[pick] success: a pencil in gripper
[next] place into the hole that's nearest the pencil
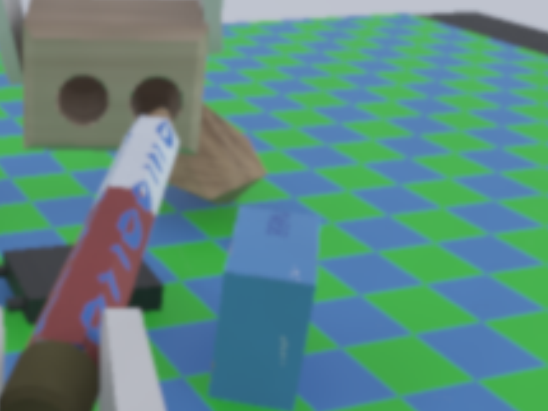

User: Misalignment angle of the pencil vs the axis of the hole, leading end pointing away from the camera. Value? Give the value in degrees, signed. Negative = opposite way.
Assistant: 3
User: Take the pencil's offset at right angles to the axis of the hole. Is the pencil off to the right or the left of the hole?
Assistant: It's off to the right.
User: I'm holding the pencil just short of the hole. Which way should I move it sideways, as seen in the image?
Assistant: Left.
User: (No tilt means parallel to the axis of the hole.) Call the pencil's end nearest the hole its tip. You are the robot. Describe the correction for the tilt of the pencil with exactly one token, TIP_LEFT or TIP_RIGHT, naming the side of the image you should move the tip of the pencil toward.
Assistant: TIP_LEFT
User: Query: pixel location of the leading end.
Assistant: [164, 108]
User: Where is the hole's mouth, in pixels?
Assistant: [156, 102]
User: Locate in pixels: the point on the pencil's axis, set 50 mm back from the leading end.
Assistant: [128, 198]
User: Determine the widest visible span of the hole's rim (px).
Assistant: 53 px
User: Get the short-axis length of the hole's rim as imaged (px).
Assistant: 49 px
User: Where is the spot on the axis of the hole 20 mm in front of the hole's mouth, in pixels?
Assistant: [161, 133]
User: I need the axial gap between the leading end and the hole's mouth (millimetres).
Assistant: 7.4 mm
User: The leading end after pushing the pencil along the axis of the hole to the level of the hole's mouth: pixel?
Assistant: [162, 97]
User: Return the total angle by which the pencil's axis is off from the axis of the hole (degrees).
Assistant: 11 degrees
